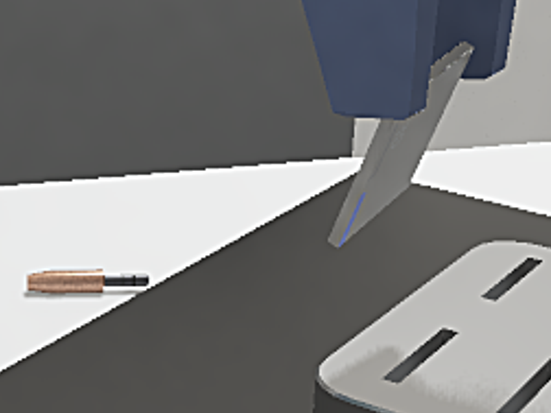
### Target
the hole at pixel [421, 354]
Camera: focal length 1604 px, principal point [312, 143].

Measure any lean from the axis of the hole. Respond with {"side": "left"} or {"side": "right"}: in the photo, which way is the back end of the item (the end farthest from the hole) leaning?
{"side": "right"}

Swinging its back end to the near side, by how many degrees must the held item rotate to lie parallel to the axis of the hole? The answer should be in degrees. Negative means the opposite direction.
-20

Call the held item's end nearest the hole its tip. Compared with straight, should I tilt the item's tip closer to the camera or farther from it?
Closer to the camera.

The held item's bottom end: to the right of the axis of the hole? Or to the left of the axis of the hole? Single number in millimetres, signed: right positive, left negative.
-11.3

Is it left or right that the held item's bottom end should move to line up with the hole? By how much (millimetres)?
right, 11.3 mm

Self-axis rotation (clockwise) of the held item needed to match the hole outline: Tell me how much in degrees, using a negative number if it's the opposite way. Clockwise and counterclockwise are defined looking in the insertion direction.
-1

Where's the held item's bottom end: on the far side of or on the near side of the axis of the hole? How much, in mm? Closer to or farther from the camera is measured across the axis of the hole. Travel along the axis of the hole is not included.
far side, 5.2 mm

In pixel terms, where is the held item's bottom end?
[369, 213]

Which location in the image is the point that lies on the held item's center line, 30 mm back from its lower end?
[429, 80]

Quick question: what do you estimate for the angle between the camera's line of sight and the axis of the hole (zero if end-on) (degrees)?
65°

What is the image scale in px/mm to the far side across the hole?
2.5

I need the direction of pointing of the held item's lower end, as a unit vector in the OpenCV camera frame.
[-0.30, 0.73, 0.61]

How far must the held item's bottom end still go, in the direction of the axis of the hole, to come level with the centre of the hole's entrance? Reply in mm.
22.6 mm

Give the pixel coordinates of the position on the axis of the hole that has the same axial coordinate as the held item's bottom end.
[434, 231]

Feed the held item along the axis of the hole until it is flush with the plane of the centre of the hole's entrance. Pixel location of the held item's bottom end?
[357, 335]
